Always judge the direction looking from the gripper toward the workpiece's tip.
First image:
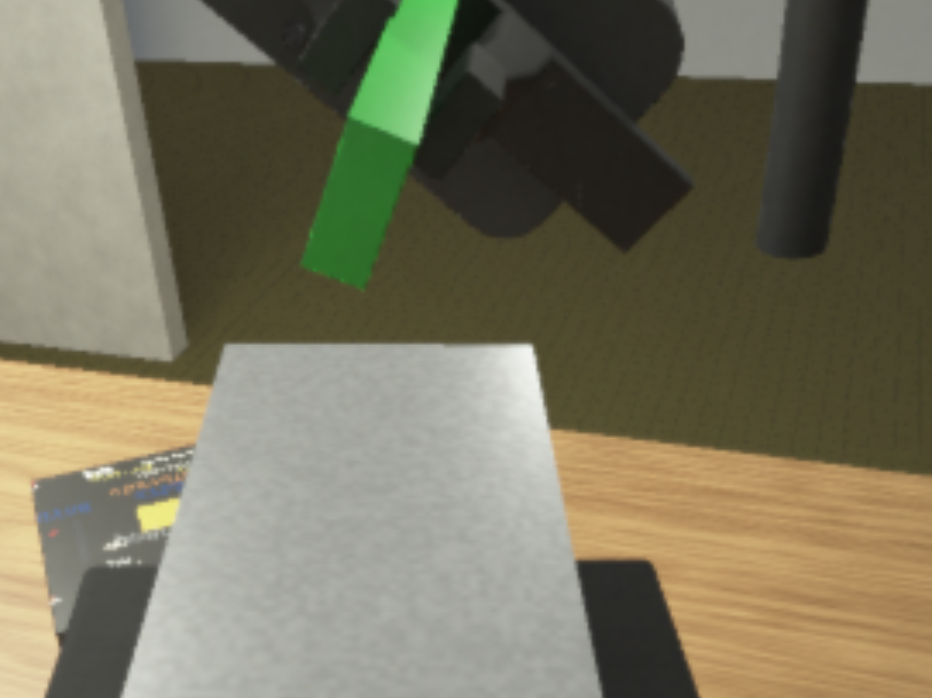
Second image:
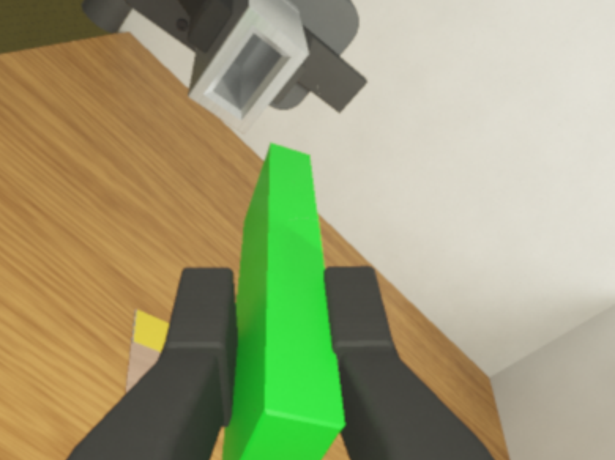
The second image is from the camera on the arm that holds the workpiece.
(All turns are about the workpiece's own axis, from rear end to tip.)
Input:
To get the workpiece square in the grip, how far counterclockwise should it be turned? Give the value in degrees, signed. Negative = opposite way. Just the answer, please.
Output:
19

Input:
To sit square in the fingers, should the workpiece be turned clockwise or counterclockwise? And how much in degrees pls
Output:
Counterclockwise, 19°
